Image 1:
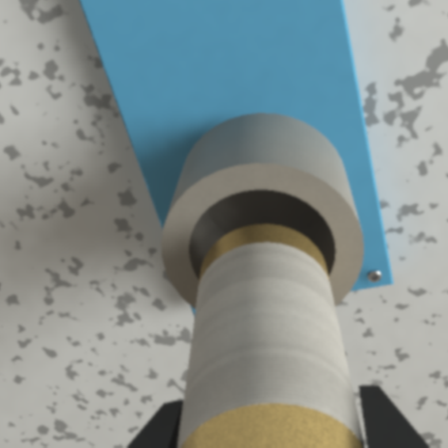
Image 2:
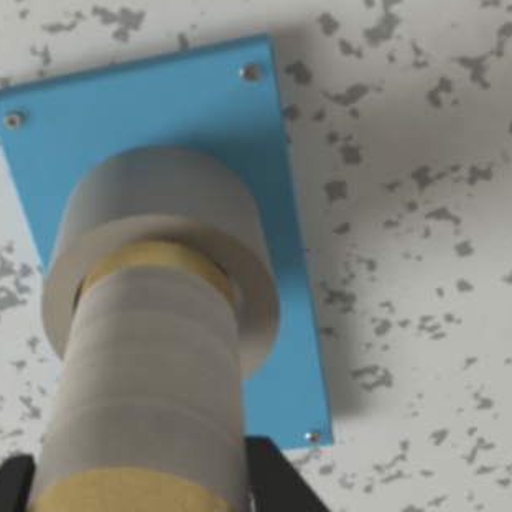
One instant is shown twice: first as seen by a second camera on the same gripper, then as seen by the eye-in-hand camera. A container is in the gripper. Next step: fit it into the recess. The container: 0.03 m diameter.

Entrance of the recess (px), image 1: [261, 253]
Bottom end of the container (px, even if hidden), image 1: [263, 272]
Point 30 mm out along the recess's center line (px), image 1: [259, 352]
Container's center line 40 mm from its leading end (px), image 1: [269, 421]
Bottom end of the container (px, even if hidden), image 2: [157, 298]
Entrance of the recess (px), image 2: [158, 317]
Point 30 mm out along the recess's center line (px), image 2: [156, 445]
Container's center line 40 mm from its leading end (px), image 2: [142, 484]
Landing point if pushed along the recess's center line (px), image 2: [157, 296]
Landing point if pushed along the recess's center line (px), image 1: [263, 271]
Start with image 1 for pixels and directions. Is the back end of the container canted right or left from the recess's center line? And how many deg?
Right, 2°
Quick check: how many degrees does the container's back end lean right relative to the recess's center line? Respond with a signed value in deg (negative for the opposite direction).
2
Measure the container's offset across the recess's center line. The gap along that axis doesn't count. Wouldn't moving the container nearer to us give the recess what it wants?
Yes
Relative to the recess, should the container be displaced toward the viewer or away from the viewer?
Toward the viewer
